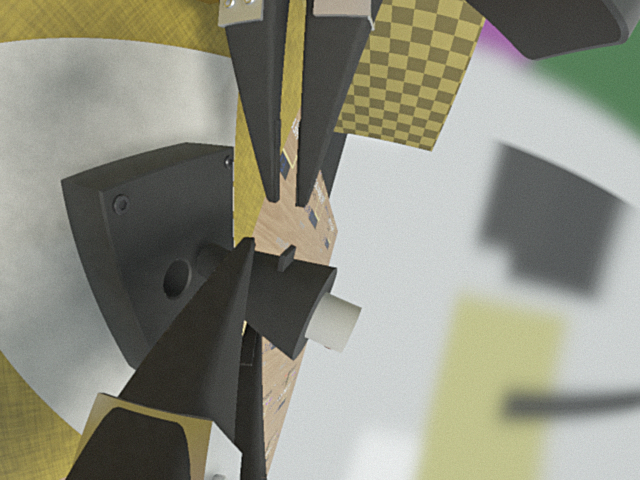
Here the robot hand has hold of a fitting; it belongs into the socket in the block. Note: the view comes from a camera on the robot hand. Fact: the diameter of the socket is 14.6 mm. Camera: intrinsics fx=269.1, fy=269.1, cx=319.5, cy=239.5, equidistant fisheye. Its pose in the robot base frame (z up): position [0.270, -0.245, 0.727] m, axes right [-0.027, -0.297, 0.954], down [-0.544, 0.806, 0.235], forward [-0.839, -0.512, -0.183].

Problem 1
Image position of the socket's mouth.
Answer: (178, 279)
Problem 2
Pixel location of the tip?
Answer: (206, 258)
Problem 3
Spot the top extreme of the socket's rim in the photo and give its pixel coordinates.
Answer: (184, 260)
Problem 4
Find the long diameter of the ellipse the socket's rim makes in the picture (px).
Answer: 40 px
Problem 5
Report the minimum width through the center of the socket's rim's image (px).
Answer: 23 px
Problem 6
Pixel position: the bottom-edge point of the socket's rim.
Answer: (172, 298)
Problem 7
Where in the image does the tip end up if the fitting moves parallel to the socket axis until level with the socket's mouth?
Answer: (201, 256)
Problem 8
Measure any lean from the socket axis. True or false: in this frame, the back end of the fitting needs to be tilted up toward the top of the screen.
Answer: True
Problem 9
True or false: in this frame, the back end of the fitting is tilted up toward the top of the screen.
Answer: False
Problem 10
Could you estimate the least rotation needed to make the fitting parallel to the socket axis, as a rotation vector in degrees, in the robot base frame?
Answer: [8, 4, 0]
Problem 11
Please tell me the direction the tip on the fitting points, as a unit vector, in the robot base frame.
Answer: [0.06, -0.14, -0.99]
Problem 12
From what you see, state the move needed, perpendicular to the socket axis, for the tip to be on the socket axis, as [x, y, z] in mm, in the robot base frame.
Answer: [6.3, 13.6, 0.0]
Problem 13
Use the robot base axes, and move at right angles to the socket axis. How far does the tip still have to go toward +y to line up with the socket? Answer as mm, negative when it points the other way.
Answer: 13.6
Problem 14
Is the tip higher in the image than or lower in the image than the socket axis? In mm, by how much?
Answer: higher, 11.2 mm
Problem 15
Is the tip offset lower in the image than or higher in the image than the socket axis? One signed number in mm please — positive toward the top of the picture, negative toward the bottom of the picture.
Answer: 11.2
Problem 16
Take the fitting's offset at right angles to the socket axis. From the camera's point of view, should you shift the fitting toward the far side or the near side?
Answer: The near side
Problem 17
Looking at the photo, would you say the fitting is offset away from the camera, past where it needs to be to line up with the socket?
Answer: Yes
